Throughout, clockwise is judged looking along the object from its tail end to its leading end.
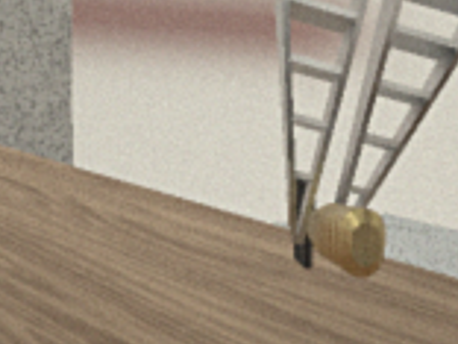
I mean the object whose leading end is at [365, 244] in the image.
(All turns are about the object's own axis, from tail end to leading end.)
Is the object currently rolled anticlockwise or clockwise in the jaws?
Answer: clockwise
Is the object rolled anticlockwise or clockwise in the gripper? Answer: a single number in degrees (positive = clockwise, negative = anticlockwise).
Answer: 11.9
